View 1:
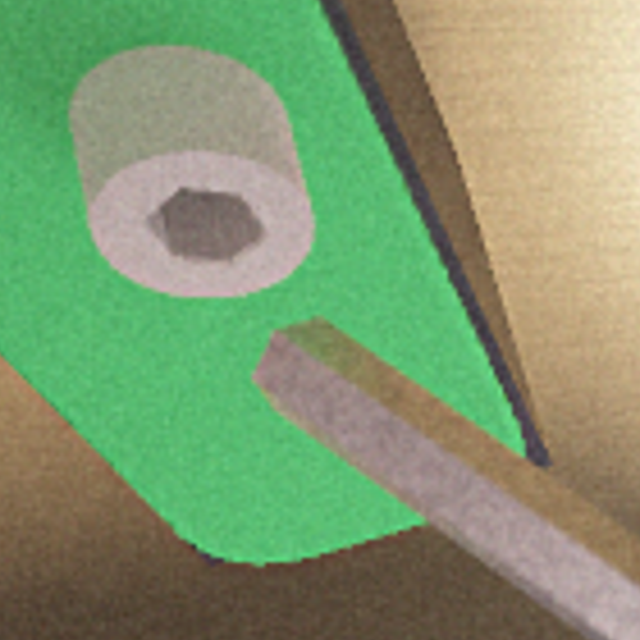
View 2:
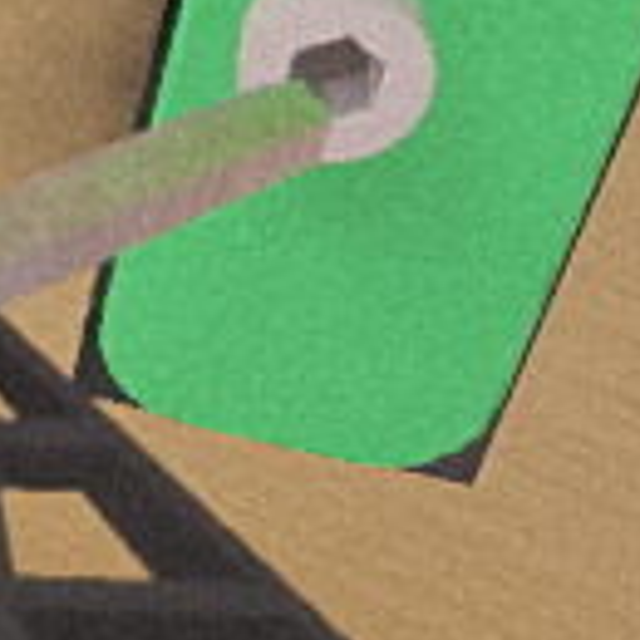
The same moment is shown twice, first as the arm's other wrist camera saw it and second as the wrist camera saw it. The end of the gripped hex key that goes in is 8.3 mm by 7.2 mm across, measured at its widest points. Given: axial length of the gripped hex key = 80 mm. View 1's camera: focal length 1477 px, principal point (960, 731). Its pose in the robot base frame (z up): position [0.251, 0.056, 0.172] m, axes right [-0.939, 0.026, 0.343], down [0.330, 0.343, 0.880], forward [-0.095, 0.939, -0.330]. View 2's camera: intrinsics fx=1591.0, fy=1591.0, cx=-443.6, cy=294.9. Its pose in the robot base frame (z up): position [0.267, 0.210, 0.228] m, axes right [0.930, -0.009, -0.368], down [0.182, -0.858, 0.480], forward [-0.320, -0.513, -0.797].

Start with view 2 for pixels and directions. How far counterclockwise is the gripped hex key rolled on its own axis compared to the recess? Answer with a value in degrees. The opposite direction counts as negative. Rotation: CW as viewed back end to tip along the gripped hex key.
0
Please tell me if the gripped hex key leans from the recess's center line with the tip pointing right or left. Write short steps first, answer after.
Tip at (291, 122)
30 mm back along its center line: (56, 222)
If it were straight, that would be at (292, 291)
The difference has a component of 235.6 px left
At about 14.75 px/mm, that's 235.6 / 14.75 = 16.0 mm
Its back end leans asin(16.0 / 30) = 32° that way, so its tip points right
Answer: right
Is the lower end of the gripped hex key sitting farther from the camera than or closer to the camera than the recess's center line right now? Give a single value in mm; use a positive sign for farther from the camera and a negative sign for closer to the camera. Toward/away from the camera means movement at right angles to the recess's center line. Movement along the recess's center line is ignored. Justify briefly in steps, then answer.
View 2: tip at (291, 122), recess at (334, 81)
View 1: tip at (293, 360), recess at (206, 228)
Let g be the gap along the axis, d the offset away from view 2's camera, and s the offset to the right in view 2
s ≈ -3.4 mm
In view 2 it looks 3.1 mm out along the axis: 0.37 g + 0.93 d + 0.03 s = 3.1
In view 1 it looks 10.0 mm out along the axis: 0.73 g - 0.58 d + 0.37 s = 10.0
Solving: g = 13.8 mm, d = -2.0 mm
Answer: -2.0
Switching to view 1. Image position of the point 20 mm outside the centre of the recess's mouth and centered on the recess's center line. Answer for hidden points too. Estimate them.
(252, 432)
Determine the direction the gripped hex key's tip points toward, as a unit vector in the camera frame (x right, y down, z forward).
[-0.80, -0.55, 0.23]
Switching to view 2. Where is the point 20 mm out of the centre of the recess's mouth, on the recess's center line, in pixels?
(339, 173)
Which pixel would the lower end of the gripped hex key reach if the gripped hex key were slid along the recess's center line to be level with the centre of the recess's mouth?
(291, 63)
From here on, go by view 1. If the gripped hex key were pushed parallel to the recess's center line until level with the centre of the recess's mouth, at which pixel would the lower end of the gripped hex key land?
(260, 224)
